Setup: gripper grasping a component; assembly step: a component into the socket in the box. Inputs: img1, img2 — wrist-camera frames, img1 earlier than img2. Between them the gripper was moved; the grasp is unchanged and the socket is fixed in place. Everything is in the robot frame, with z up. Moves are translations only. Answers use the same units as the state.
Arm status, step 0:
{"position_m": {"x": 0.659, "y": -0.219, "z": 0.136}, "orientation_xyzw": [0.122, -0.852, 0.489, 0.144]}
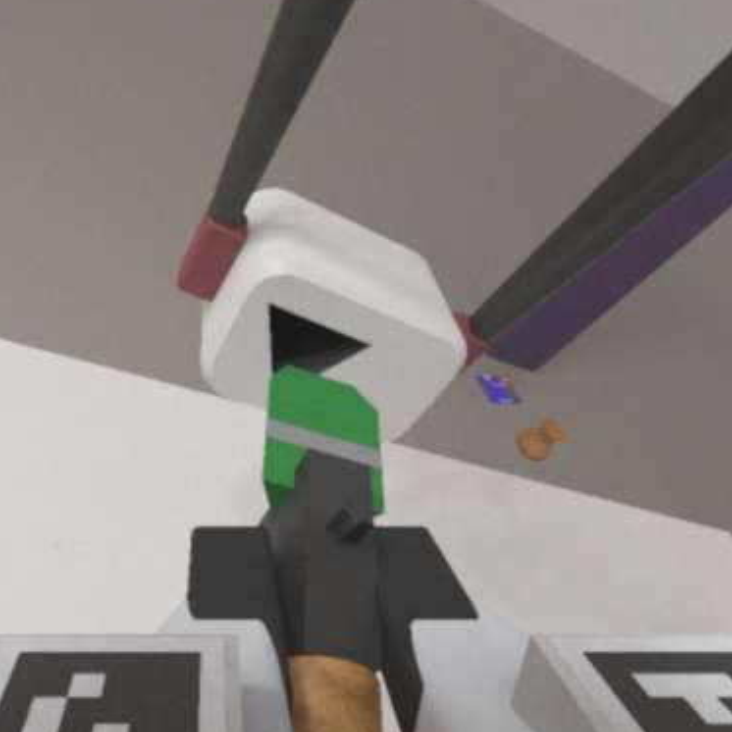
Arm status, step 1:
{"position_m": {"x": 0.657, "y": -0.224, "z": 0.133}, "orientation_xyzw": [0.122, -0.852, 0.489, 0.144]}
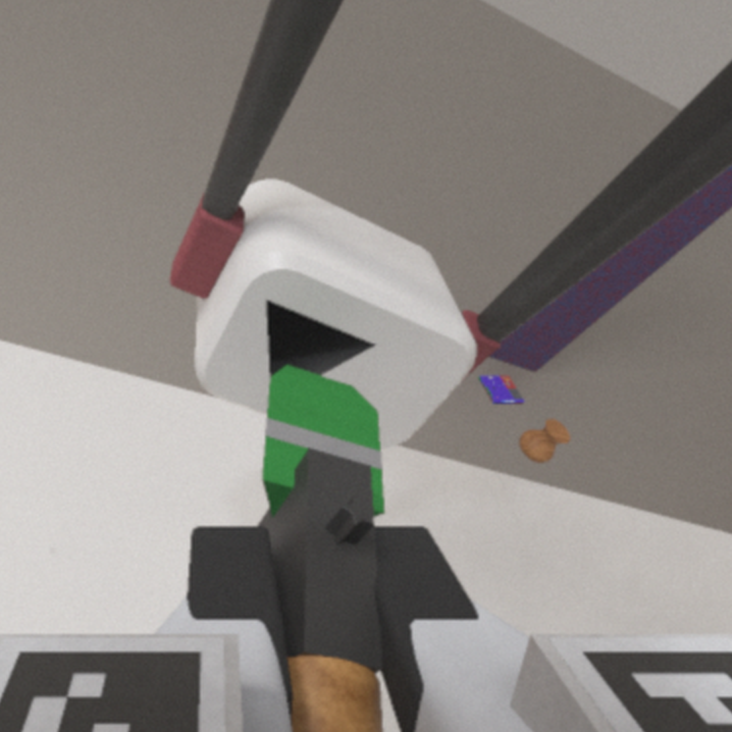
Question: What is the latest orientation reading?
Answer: [0.122, -0.852, 0.489, 0.144]
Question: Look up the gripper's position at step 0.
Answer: {"x": 0.659, "y": -0.219, "z": 0.136}
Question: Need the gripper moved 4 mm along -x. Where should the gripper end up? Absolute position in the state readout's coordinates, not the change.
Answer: {"x": 0.653, "y": -0.224, "z": 0.133}
